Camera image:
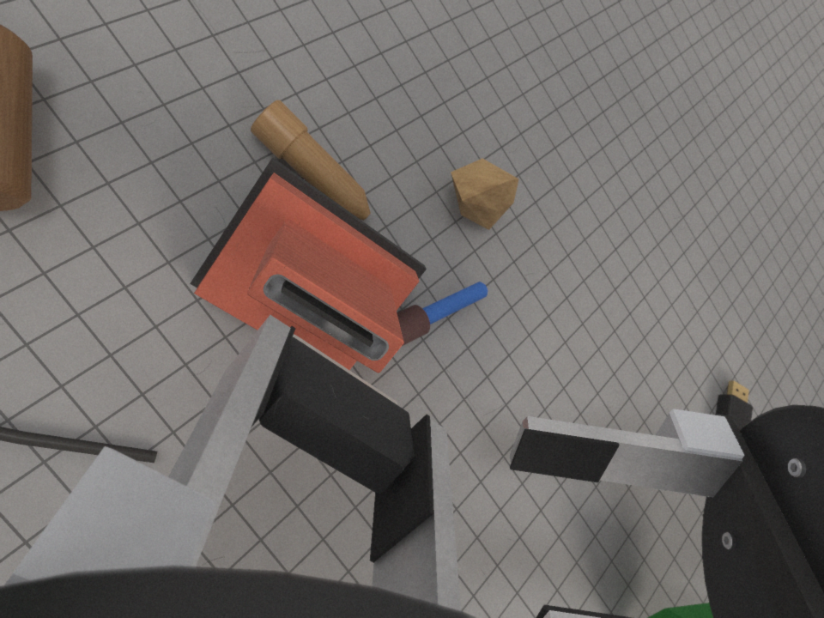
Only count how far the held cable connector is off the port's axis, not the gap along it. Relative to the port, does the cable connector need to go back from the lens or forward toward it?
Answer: Forward toward the lens, 12.1 mm.
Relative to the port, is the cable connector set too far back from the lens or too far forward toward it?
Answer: Too far back from the lens, 12.1 mm.
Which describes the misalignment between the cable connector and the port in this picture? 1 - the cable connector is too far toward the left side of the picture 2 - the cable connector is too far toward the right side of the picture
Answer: 2
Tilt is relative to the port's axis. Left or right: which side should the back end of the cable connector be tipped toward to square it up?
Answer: Right
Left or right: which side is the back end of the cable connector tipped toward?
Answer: Left
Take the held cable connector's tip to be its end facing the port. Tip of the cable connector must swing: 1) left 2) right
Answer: 1
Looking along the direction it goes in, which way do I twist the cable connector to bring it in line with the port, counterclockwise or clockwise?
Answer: Twist it 2° counterclockwise.
